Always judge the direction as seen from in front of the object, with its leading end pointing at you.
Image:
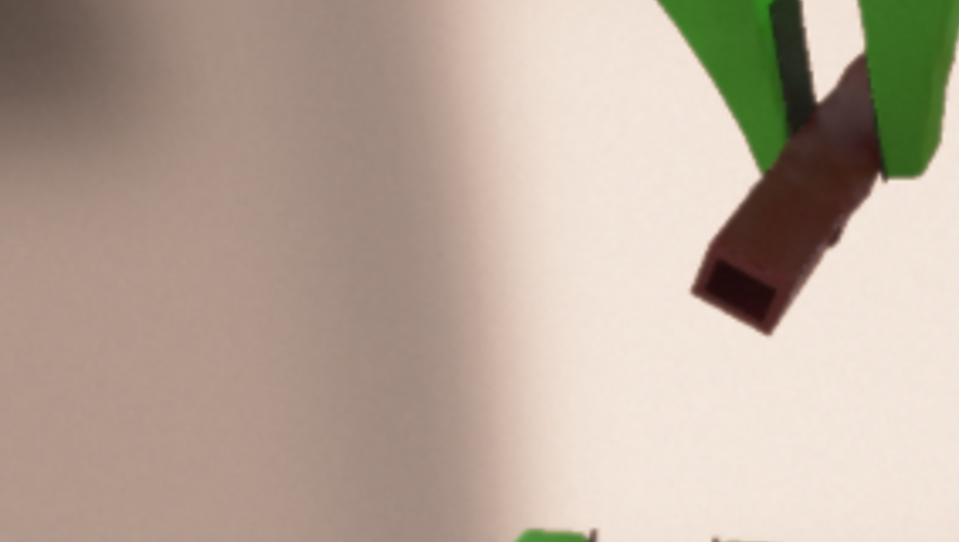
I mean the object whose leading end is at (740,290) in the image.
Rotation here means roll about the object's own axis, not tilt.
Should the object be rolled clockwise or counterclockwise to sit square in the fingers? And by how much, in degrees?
counterclockwise, 32 degrees
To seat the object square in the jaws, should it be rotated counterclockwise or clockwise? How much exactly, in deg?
counterclockwise, 32 degrees
